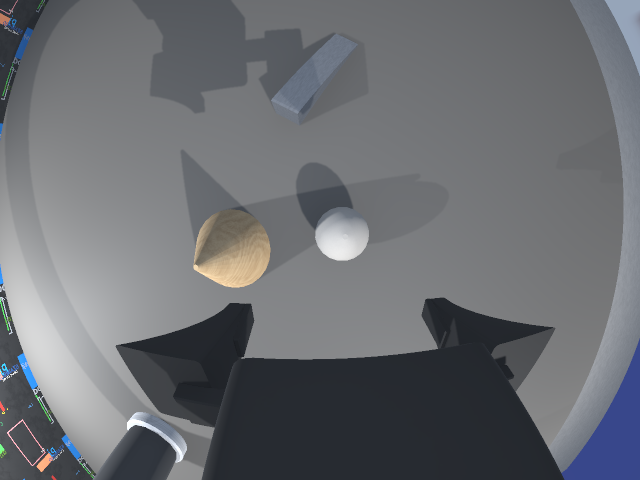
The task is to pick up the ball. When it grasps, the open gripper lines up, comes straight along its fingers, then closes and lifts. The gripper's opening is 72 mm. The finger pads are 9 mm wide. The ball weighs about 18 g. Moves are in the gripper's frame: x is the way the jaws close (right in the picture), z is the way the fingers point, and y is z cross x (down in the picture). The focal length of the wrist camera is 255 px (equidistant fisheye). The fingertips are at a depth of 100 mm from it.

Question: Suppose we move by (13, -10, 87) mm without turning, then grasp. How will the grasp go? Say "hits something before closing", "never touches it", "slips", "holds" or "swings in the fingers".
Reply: holds

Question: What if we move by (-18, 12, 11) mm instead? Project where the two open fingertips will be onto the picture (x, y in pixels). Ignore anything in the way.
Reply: (226, 316) and (375, 316)

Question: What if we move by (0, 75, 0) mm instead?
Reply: (274, 406) and (393, 402)

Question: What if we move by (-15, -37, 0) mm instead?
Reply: (202, 226) and (403, 224)

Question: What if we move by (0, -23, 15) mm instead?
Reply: (253, 245) and (419, 243)

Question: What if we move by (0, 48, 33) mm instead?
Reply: (274, 340) and (389, 337)

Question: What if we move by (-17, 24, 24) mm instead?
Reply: (238, 318) and (369, 318)

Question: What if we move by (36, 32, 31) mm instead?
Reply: (333, 322) and (446, 314)

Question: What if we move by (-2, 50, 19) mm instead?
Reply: (269, 358) and (391, 355)
